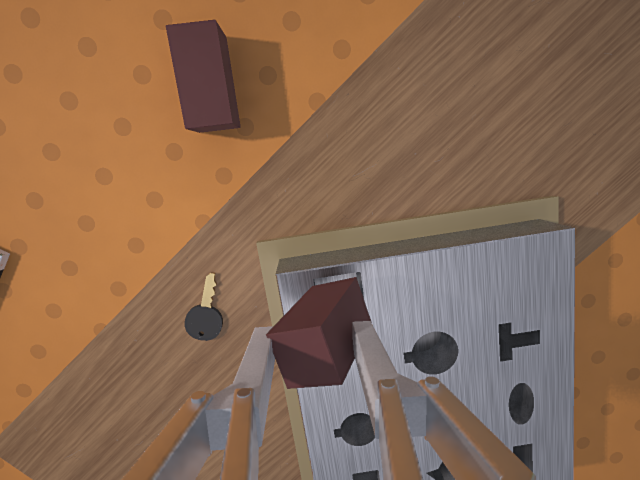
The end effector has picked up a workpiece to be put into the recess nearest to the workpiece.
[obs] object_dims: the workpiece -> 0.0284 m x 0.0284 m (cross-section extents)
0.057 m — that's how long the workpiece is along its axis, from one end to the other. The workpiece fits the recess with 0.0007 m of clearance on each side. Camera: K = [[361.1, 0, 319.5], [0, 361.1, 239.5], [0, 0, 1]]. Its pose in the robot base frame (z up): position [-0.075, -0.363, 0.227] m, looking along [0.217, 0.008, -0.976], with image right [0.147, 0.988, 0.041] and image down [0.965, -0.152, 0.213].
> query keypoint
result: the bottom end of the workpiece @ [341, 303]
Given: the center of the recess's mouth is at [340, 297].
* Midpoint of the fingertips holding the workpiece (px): [313, 338]
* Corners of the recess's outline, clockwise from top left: [313, 279], [360, 271], [366, 315], [320, 323]
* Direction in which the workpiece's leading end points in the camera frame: [0.36, -0.28, 0.89]
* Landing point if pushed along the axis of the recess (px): [338, 293]
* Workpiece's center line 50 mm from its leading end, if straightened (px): [352, 346]

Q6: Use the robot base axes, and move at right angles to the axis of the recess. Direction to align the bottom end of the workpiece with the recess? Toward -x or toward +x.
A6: +x

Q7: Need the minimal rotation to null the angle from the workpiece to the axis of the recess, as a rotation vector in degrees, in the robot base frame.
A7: [-24, -1, 0]

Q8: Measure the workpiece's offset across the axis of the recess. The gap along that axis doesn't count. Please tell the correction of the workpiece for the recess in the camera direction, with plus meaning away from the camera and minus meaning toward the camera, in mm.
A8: +3.3 mm

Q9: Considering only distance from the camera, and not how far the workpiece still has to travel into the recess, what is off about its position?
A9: It is too close to the camera

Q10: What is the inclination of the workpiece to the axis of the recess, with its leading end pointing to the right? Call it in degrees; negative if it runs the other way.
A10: 24

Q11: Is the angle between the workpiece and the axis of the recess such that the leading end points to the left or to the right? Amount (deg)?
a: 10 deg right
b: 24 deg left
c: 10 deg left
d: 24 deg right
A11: d

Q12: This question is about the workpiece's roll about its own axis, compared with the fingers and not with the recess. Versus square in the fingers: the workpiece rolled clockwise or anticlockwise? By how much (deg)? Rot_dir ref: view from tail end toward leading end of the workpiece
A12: Anticlockwise, 18 deg

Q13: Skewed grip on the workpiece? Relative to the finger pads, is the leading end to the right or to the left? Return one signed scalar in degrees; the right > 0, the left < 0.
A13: 23

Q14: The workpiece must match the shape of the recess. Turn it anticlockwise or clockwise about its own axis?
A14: Clockwise

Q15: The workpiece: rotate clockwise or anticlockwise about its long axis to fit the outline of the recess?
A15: Clockwise
